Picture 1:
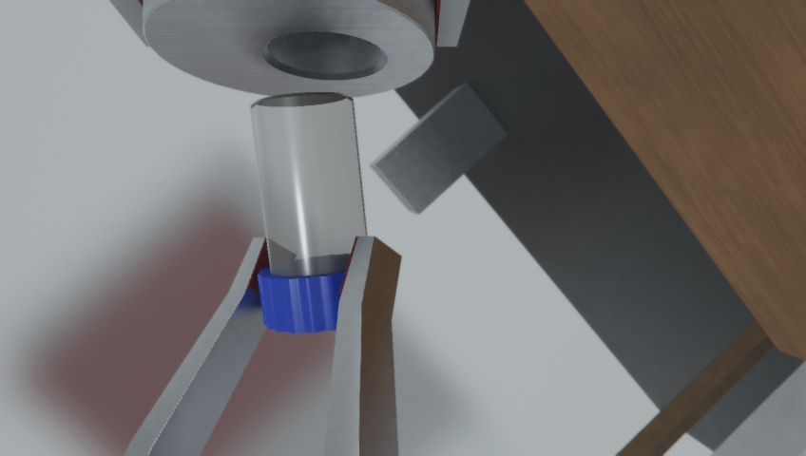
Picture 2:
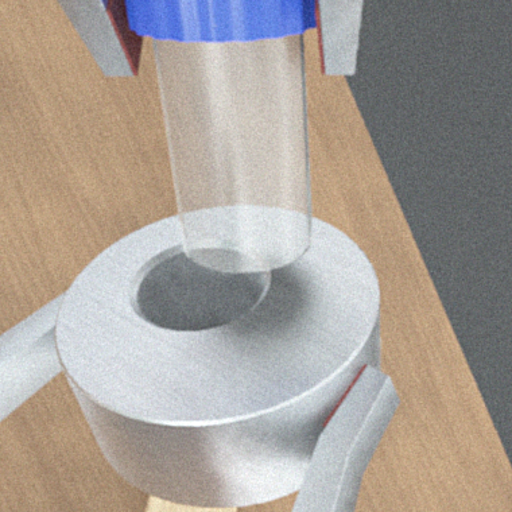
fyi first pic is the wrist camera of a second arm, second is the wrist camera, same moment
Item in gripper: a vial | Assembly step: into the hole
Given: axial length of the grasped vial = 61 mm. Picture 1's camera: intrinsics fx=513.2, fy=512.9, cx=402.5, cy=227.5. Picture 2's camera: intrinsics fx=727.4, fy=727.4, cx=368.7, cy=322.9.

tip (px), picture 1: (302, 100)
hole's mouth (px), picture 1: (325, 58)
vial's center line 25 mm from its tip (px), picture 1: (312, 190)
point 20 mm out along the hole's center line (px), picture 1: (325, 135)
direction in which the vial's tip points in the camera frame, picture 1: [-0.09, -0.99, -0.11]
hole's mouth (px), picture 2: (200, 282)
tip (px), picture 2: (249, 245)
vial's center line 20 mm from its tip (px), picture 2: (240, 158)
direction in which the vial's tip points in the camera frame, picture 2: [0.00, 0.84, 0.54]
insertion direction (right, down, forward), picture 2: [0.02, 0.72, 0.70]
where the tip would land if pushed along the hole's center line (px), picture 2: (254, 272)
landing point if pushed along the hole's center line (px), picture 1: (302, 72)
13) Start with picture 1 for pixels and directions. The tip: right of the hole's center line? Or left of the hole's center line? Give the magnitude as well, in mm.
6 mm left
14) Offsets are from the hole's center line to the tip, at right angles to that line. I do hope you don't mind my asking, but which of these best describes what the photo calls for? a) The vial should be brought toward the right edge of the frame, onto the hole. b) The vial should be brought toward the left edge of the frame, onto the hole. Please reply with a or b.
a
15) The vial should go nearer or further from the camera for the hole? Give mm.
Nearer, 11 mm.
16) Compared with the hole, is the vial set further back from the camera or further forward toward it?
Further back
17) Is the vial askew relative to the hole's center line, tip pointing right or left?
left
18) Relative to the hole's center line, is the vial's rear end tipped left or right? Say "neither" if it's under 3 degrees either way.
right
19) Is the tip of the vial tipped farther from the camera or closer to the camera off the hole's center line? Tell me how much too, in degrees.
9 degrees closer
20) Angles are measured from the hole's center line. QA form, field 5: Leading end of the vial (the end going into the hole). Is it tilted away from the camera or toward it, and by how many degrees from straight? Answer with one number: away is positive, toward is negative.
-9°
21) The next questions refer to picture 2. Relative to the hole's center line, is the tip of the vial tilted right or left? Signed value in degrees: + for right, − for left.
-4
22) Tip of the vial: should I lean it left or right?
Right.
